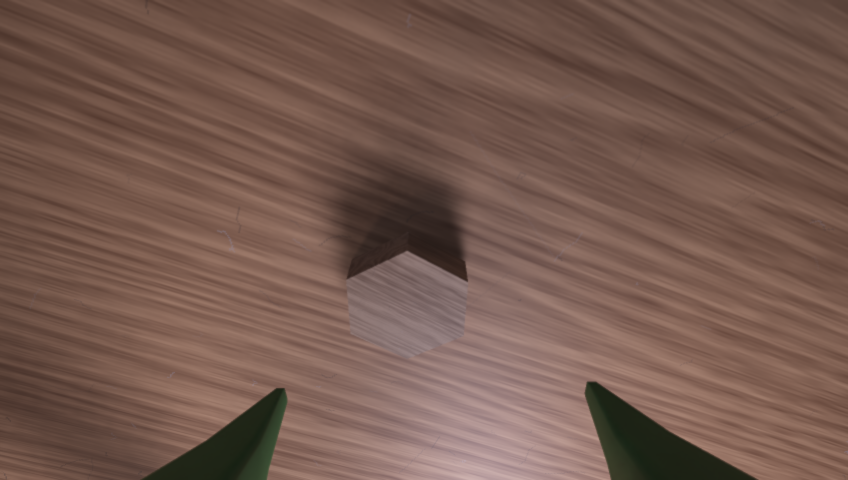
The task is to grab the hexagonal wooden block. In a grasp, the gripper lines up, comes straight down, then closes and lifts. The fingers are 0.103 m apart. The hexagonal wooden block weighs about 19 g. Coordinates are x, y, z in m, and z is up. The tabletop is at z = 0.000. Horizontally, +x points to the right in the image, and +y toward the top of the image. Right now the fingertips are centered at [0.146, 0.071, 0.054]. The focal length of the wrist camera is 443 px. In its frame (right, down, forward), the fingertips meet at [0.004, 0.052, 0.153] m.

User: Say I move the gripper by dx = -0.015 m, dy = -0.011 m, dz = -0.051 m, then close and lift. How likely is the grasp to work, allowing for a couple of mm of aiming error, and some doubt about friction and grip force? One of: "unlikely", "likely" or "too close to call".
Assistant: too close to call
